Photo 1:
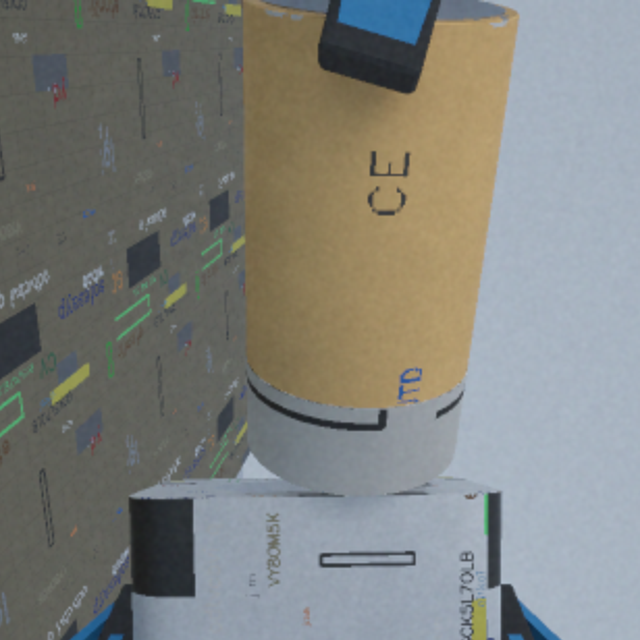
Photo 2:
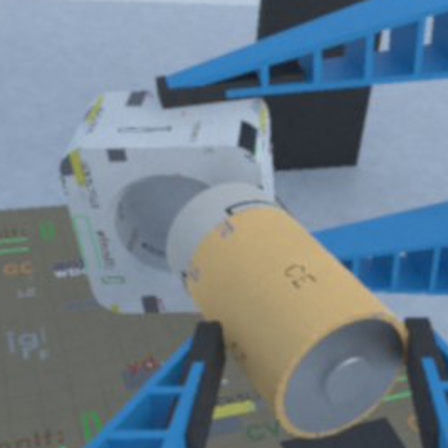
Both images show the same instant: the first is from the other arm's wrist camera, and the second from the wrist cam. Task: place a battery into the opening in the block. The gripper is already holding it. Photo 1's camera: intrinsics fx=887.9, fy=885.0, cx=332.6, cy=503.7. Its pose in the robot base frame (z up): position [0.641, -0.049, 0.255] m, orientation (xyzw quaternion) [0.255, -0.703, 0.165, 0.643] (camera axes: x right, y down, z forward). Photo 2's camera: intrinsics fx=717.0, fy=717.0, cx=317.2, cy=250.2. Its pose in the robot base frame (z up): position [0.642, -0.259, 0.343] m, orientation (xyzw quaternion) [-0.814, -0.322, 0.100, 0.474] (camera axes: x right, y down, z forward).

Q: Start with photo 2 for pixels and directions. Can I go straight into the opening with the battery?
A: No. Tilt the battery's back end 28 degrees to the left and 12 degrees further from the camera, pivoting on its tip. Shift the battery 13 mm to the left and 8 mm further from the camera. Then slide it straight in.

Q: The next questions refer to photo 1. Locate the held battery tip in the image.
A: (351, 439)

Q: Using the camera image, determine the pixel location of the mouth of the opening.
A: (324, 485)

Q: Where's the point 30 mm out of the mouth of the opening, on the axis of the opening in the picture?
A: (321, 313)

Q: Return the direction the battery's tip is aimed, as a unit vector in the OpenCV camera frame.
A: [-0.05, 0.82, 0.57]

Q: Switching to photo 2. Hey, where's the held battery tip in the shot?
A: (224, 237)

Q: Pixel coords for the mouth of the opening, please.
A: (174, 231)

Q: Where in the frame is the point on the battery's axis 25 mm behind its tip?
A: (266, 286)

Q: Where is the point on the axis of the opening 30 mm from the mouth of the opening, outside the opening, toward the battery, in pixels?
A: (156, 304)

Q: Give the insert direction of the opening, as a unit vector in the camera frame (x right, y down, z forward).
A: [0.00, -0.62, 0.79]

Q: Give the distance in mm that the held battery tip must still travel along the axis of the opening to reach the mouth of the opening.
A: 8 mm

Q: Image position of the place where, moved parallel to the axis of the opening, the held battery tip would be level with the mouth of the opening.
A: (227, 219)

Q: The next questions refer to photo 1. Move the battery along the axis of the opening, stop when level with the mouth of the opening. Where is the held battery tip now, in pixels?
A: (352, 490)

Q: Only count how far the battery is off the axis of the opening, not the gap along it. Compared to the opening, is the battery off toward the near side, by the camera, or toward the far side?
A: Toward the near side, 15 mm.

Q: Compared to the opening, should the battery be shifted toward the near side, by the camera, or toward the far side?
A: Toward the far side, 15 mm.

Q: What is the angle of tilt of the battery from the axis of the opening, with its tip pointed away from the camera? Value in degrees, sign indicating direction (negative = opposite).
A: 30

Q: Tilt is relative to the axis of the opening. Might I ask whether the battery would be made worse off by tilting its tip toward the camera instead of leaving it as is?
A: No
